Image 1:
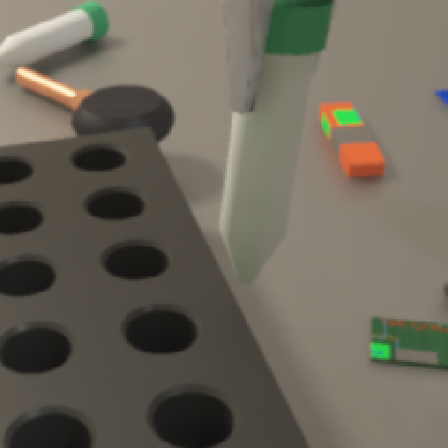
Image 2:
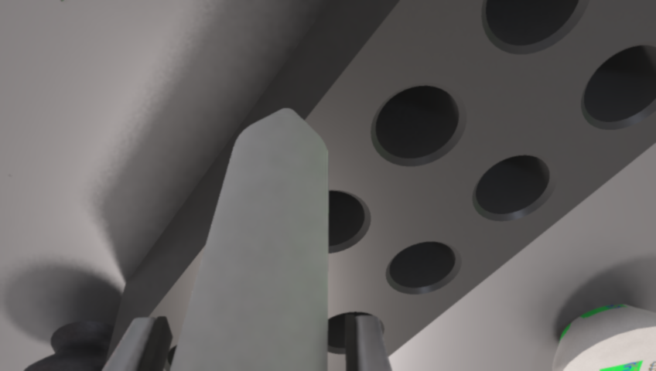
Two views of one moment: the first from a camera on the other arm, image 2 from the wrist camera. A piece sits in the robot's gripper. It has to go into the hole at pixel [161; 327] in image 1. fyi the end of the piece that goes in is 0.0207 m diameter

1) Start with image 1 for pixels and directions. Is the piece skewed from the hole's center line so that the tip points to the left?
Yes
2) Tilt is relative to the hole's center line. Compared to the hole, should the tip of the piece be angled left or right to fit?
Right.
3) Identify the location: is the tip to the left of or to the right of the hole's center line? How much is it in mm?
27 mm right
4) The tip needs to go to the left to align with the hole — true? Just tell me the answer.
Yes
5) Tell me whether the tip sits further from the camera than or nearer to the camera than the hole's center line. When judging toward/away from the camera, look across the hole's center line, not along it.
Further
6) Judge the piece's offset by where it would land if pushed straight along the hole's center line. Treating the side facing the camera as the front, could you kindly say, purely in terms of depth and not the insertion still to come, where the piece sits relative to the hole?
Behind it
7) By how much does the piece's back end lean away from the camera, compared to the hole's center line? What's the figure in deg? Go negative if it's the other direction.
4.4
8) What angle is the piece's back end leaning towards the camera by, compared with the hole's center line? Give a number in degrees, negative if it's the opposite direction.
-4.4
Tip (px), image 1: [245, 279]
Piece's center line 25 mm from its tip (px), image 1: [255, 211]
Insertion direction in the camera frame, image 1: [0.08, 0.84, 0.54]
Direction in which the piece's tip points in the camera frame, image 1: [-0.03, 0.87, 0.48]
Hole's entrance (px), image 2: [418, 127]
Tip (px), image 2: [286, 117]
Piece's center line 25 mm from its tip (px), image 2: [278, 177]
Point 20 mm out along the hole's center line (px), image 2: [440, 172]
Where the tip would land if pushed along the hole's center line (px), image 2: [286, 112]
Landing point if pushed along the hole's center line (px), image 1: [245, 285]
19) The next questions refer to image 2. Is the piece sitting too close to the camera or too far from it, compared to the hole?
Too close
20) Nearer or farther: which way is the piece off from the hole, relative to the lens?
Nearer
